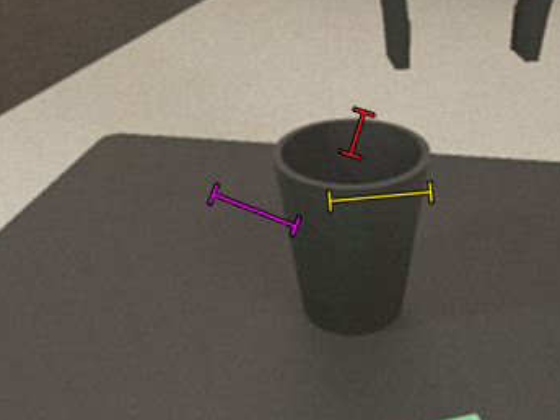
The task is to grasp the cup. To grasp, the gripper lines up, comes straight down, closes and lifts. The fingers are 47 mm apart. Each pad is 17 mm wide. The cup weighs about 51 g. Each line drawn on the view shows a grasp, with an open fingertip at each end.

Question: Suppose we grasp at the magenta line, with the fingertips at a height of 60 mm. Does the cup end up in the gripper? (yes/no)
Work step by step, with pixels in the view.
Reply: Open fingertips: (213, 194) and (295, 226)
Way in: a finger hits the cup at (295, 179).
Answer: no
